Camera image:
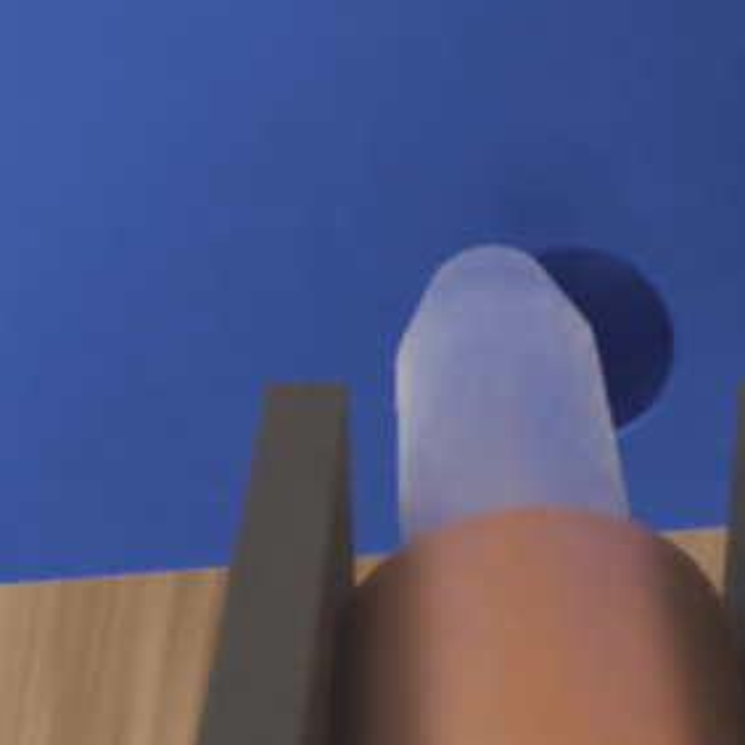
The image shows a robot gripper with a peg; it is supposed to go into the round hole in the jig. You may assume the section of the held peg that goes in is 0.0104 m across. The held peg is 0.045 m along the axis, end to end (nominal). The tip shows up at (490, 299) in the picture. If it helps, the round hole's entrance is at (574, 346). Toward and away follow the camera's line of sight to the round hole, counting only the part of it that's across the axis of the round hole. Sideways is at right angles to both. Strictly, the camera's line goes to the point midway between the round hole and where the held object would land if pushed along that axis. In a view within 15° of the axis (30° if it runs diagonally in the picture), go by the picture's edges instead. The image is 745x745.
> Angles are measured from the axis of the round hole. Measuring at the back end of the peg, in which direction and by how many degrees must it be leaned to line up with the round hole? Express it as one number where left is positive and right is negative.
+16.7°
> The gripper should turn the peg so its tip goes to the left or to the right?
So the tip goes to the right.
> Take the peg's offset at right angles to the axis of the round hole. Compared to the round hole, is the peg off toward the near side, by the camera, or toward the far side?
Toward the near side, 4 mm.
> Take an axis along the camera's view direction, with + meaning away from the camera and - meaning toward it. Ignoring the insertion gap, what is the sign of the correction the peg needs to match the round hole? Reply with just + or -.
+
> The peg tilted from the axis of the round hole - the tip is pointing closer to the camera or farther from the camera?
closer
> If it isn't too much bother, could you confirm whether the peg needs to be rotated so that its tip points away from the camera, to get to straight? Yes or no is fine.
Yes
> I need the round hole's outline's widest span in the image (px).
198 px
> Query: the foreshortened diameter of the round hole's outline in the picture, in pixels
184 px
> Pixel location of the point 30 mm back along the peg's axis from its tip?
(535, 712)
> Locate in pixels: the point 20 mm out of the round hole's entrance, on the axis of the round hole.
(527, 487)
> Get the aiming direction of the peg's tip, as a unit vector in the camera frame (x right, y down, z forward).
[-0.07, -0.45, 0.89]
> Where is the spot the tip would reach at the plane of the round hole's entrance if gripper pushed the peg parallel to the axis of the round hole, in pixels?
(515, 250)
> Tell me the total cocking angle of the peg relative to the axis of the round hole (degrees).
19.0°
